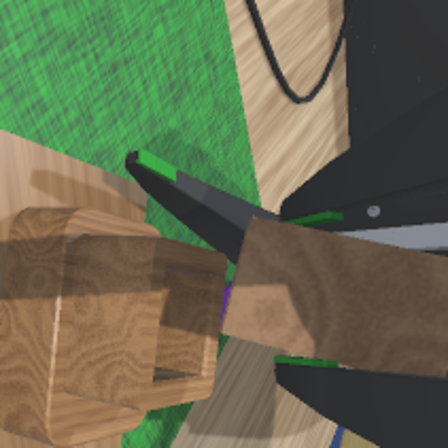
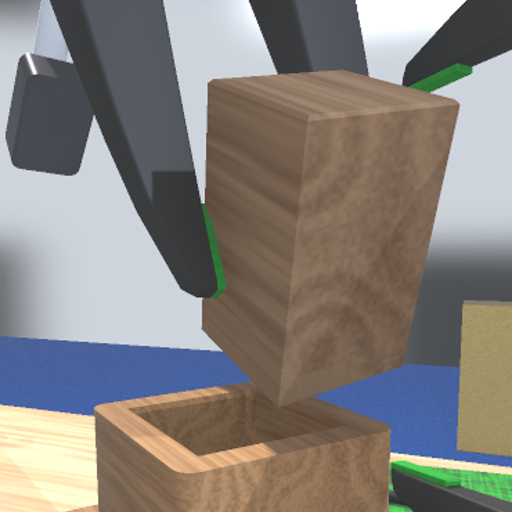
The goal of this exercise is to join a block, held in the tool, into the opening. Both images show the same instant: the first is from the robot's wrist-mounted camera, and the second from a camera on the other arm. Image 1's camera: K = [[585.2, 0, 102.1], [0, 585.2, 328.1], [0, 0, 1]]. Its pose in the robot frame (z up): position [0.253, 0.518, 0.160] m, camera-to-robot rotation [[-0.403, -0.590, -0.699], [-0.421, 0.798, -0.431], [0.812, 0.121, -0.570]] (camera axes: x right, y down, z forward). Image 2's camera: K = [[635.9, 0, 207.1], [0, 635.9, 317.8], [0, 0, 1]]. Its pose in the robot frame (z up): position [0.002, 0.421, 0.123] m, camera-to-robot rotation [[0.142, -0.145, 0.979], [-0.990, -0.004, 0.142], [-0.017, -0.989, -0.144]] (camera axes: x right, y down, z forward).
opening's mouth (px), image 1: [187, 325]
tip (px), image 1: [236, 276]
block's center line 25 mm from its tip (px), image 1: [329, 298]
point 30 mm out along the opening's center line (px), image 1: [291, 339]
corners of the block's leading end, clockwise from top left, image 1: [249, 218], [250, 229], [225, 323], [219, 330]
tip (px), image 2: [297, 349]
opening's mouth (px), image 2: [233, 416]
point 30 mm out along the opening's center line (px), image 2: [231, 269]
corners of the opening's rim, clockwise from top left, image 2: [134, 409], [256, 389], [342, 424], [200, 453]
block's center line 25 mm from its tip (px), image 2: [310, 240]
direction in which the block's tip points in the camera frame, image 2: [-0.03, 0.86, 0.51]
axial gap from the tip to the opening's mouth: 12.4 mm
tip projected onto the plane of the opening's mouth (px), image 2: [297, 406]
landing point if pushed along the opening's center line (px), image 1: [195, 273]
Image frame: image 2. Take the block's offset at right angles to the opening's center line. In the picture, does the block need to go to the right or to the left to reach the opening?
It needs to go to the left.
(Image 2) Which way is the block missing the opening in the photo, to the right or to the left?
It's missing it to the right.
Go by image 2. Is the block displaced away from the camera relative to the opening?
Yes
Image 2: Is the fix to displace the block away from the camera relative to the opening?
No
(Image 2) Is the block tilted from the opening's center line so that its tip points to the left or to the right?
left
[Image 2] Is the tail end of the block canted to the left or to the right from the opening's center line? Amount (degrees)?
4 degrees right
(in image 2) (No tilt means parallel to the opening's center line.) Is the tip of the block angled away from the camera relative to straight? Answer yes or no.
yes
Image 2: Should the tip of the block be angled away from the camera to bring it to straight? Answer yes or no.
no
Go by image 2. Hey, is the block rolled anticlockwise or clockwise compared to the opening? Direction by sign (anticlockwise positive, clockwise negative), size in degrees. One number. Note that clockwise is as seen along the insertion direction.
0
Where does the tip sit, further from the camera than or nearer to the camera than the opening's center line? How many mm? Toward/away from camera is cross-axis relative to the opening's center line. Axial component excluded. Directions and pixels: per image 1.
1.2 mm further
